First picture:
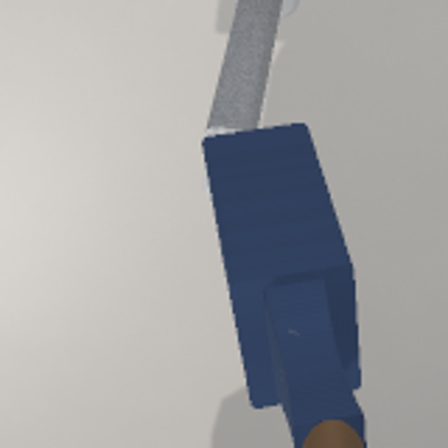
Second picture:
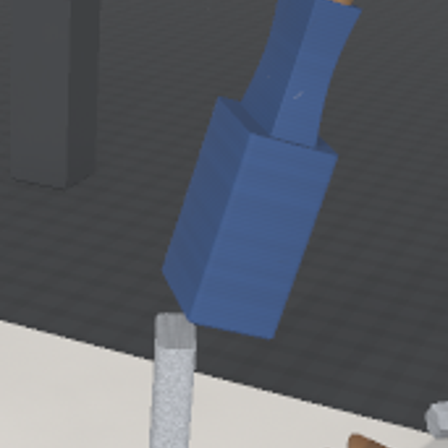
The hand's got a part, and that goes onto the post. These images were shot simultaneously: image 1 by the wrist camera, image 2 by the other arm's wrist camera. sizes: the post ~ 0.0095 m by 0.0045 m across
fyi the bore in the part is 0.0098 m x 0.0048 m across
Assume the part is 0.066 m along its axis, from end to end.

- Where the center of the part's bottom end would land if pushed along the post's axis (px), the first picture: [266, 171]
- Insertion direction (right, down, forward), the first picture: [0.03, -0.75, 0.66]
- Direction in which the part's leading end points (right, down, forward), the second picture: [-0.27, 0.90, 0.33]
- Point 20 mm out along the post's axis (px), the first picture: [196, 298]
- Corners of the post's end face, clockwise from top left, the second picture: [156, 312], [193, 314], [196, 350], [157, 348]
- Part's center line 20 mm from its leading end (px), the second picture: [269, 145]
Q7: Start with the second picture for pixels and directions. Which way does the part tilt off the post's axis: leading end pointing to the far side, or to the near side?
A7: Near side
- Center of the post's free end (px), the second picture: [176, 330]
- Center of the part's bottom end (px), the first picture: [263, 192]
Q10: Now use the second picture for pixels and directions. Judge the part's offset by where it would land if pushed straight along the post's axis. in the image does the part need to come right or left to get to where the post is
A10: left
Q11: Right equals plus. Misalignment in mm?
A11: 4 mm
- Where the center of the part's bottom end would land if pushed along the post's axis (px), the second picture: [213, 332]
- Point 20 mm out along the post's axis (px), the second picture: [185, 170]
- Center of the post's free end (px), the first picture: [225, 166]
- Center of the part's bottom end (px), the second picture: [215, 304]
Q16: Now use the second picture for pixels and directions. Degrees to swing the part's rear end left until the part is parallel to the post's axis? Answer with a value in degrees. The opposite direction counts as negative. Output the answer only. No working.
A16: 14
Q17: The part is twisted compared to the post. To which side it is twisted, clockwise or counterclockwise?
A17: Counterclockwise
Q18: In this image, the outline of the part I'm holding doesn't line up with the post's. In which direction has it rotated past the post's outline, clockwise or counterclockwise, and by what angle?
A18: Counterclockwise, 10°.
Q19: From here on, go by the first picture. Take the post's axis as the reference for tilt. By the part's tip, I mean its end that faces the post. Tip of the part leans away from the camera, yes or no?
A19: Yes
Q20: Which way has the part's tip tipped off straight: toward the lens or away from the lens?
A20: Away from the lens, by 6°.
